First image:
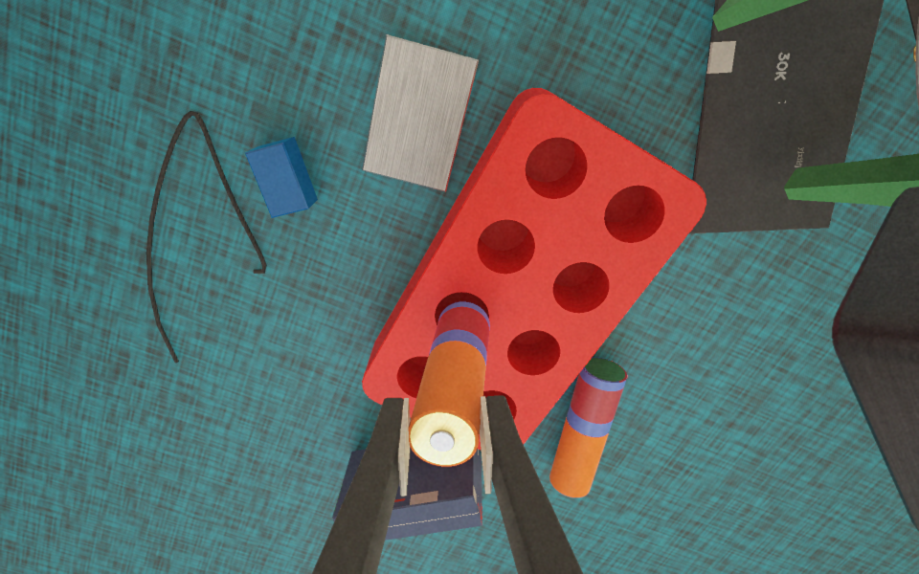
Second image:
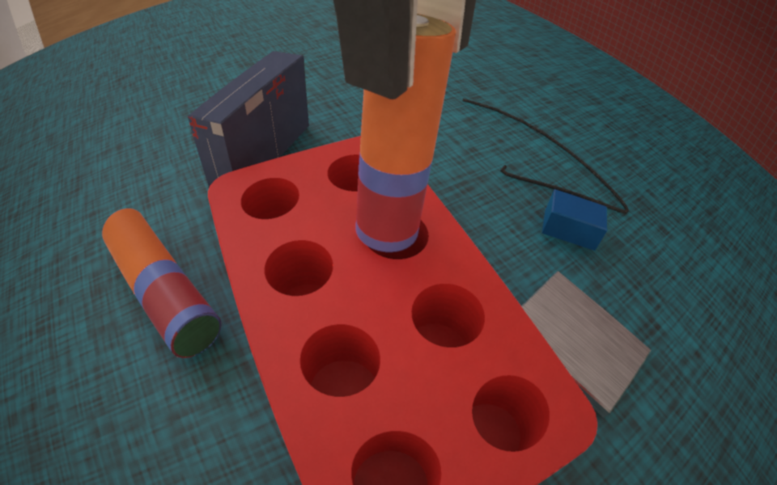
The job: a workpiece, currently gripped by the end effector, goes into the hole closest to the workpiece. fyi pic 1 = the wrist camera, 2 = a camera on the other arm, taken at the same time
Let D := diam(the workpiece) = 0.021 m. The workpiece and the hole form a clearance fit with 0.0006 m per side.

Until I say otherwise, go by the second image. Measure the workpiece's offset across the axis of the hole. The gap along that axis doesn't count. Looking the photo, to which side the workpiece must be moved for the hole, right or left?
Right
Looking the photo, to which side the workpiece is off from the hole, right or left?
Left
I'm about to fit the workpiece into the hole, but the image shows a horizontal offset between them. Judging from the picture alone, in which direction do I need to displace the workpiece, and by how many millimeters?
Right, 3.2 mm.
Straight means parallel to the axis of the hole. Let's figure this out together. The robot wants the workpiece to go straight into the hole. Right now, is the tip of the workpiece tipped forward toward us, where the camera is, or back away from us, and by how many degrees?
Forward toward us, 4 degrees.
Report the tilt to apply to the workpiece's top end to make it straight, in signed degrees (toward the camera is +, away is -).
+4°
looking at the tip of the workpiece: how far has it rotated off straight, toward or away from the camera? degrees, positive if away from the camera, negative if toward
-4°
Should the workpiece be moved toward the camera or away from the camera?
toward the camera
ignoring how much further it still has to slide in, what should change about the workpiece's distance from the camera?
make it closer
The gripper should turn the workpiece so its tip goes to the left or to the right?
So the tip goes to the right.
